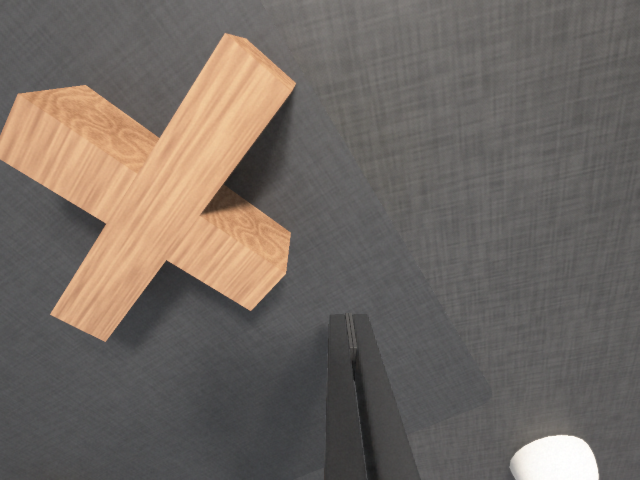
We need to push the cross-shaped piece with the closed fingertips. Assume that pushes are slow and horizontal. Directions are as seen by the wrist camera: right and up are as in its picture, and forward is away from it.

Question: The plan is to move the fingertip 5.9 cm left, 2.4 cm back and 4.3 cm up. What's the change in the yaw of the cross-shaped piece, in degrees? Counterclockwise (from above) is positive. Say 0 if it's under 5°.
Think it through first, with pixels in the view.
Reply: The push goes from (347, 329) to (182, 223).
In the view, it goes mostly left.
The center of mass is at (170, 201). Projected to the push's height, it's at (161, 210).
The push's line passes through the center of mass.
Pushing left, through the center of mass, slides it with almost no turn.
Answer: 0

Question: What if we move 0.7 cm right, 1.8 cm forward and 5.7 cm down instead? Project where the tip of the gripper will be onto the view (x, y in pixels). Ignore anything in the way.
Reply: (360, 442)
